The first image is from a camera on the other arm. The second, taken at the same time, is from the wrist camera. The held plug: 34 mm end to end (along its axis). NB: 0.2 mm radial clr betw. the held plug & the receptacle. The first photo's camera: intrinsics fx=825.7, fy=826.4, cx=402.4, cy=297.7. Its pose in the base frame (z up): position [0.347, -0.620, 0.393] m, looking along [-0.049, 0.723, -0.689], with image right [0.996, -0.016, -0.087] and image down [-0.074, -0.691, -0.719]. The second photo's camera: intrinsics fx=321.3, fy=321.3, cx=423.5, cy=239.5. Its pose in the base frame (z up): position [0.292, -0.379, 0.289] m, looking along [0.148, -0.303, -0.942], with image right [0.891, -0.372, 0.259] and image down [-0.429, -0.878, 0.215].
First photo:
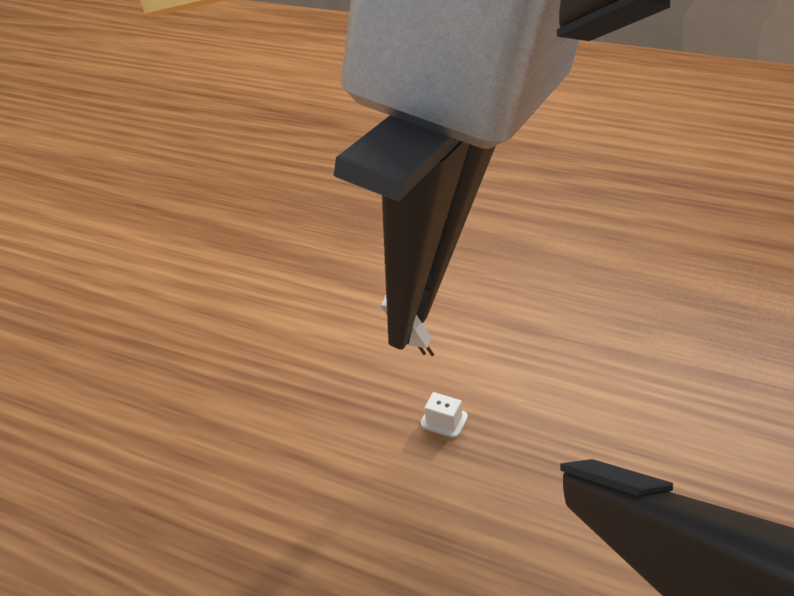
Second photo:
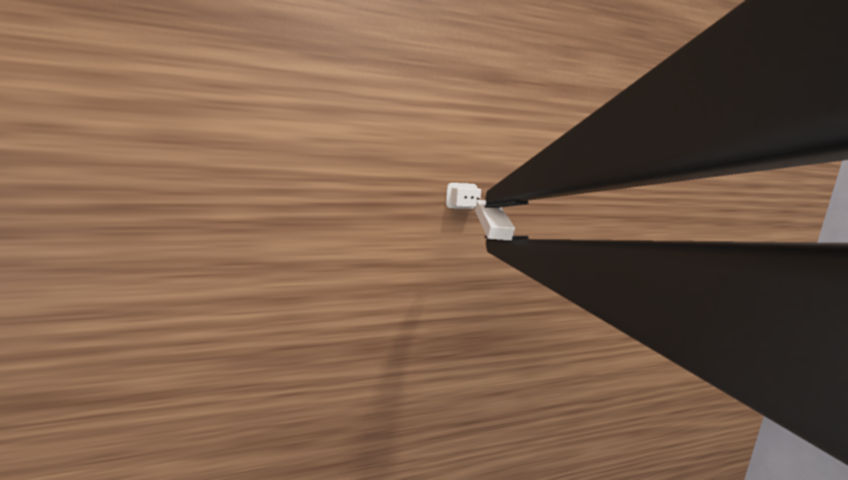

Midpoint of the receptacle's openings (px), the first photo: (442, 403)
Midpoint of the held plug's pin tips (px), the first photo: (428, 354)
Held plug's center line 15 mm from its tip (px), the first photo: (413, 332)
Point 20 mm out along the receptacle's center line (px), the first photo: (439, 370)
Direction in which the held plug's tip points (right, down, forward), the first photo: [0.38, 0.57, 0.72]
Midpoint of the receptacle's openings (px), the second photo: (469, 197)
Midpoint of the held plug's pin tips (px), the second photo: (481, 199)
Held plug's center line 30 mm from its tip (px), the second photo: (498, 228)
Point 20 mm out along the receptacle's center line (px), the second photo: (487, 201)
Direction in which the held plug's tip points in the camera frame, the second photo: [-0.02, -0.44, 0.90]
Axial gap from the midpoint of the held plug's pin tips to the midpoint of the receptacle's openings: 25.2 mm
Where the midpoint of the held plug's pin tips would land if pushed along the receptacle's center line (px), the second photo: (459, 194)
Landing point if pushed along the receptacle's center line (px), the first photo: (432, 397)

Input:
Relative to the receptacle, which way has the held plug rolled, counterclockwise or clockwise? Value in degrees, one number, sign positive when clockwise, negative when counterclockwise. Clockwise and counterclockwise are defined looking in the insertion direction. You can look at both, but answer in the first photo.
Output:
0.0

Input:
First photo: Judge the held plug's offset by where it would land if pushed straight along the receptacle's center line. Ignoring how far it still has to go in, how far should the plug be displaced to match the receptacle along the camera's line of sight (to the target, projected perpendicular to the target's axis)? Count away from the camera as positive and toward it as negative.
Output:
-3.7 mm

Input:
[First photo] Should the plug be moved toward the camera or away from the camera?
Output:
toward the camera

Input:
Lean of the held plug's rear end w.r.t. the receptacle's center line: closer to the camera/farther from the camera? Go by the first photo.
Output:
Closer

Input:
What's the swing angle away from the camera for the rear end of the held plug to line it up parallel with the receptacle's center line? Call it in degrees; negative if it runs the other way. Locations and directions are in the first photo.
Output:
6.8

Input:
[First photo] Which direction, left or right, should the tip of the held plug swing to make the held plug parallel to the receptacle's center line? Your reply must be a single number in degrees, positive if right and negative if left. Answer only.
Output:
-17.7

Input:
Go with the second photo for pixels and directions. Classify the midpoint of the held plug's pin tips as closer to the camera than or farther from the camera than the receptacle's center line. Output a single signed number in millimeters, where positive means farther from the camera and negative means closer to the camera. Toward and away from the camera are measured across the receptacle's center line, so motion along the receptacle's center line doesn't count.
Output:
-5.2

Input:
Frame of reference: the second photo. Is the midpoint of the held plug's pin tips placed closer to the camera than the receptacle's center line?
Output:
Yes
